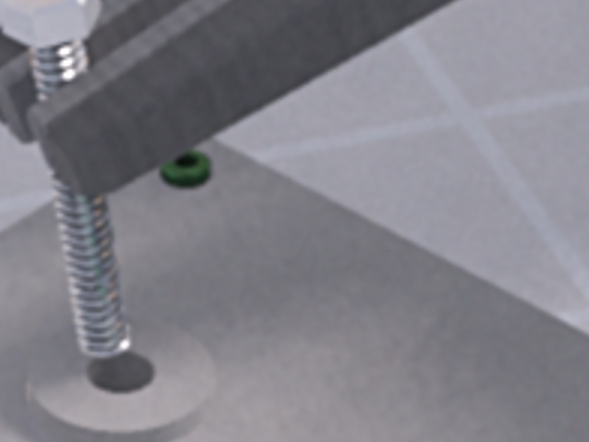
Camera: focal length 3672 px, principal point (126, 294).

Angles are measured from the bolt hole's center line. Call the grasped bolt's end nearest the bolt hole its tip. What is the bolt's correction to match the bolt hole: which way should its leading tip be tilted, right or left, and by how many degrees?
Left, 7 degrees
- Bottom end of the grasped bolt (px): (104, 343)
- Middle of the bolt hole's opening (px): (120, 372)
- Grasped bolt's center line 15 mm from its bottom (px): (78, 183)
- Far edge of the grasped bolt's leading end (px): (104, 327)
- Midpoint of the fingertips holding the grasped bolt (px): (24, 130)
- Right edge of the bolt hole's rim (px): (155, 372)
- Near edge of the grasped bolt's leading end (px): (104, 358)
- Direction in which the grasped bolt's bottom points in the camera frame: [0.12, 0.79, 0.60]
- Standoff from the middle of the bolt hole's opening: 1.4 mm
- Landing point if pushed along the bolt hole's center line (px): (104, 357)
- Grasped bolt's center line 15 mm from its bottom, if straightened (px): (103, 180)
